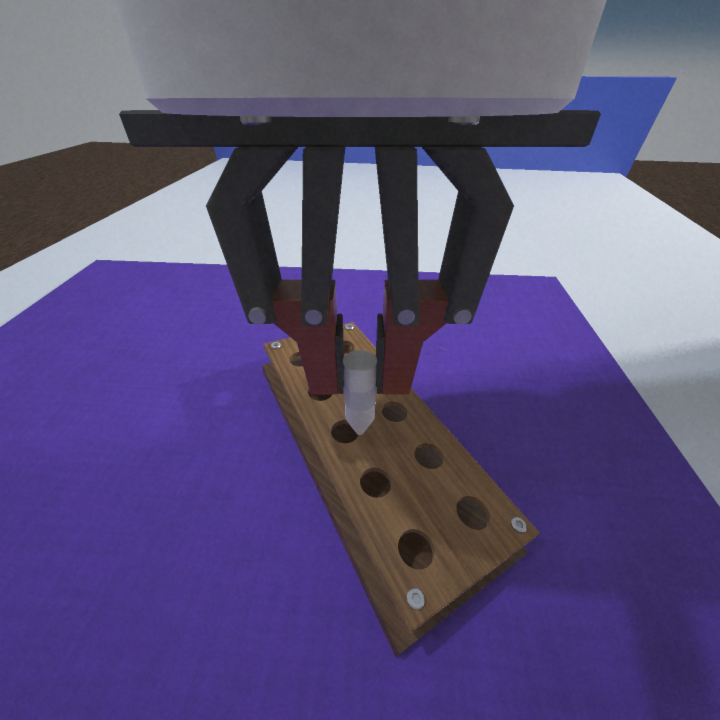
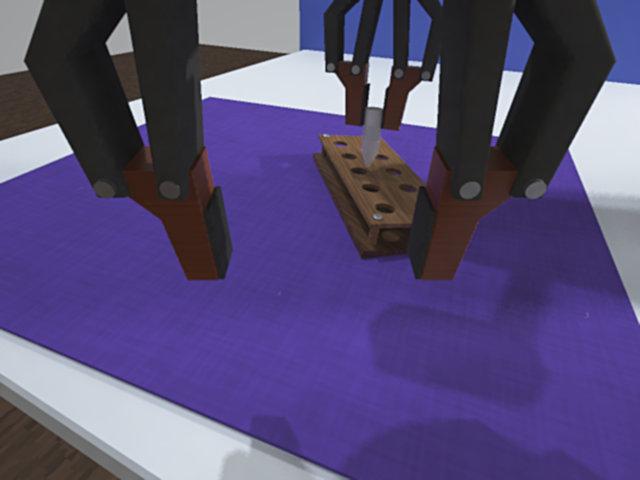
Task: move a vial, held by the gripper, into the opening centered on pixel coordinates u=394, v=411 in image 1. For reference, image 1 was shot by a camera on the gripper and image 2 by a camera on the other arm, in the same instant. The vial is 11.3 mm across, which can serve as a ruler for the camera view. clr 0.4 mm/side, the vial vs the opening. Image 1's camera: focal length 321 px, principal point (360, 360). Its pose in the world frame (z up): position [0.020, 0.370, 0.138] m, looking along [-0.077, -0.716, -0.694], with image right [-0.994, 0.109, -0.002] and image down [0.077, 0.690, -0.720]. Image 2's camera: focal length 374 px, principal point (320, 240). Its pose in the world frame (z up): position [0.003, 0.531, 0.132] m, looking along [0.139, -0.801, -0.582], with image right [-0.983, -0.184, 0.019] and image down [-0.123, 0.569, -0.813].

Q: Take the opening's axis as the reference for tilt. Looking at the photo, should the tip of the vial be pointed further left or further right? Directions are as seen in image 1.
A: It should be pointed further left.

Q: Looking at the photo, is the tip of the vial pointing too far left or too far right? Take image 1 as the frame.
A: It's pointing too far right.

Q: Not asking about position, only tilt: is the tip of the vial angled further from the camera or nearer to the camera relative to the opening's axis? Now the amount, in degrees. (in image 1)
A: nearer, 1.4°

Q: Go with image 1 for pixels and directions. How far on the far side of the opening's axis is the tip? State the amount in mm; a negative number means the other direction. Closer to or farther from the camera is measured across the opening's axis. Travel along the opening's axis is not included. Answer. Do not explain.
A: -20

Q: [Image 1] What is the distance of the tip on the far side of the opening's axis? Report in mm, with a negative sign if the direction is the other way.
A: -20
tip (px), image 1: (360, 432)
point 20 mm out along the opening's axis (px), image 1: (401, 380)
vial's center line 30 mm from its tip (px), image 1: (360, 376)
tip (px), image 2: (368, 166)
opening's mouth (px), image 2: (393, 171)
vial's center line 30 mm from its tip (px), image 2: (373, 120)
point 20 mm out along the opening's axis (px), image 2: (400, 144)
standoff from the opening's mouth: 7 mm
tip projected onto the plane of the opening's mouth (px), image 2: (366, 175)
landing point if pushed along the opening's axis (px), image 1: (358, 441)

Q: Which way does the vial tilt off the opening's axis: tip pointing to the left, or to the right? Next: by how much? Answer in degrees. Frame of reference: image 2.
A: right, 4.5°

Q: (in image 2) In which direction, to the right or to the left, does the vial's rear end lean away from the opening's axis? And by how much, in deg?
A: left, 4.5°
